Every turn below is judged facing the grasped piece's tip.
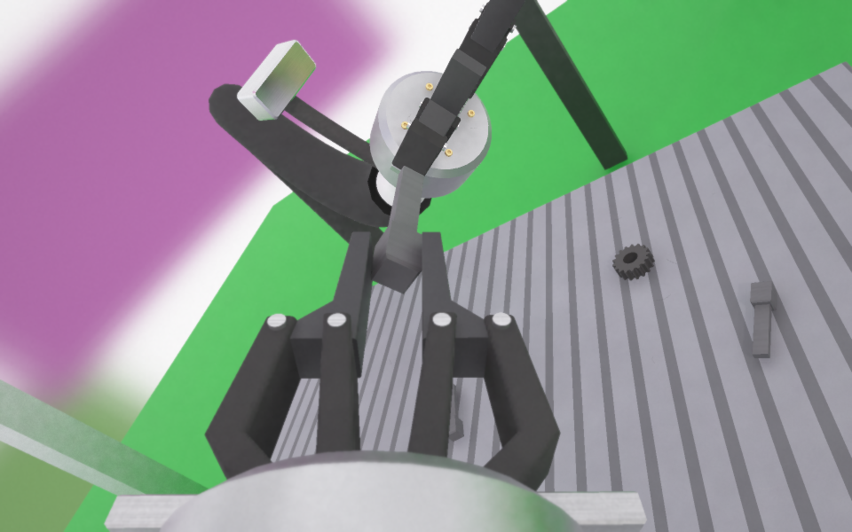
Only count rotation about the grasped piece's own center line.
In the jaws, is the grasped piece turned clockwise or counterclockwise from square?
Counterclockwise
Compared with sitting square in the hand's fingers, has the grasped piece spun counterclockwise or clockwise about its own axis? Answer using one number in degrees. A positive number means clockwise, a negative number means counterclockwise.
-29.1
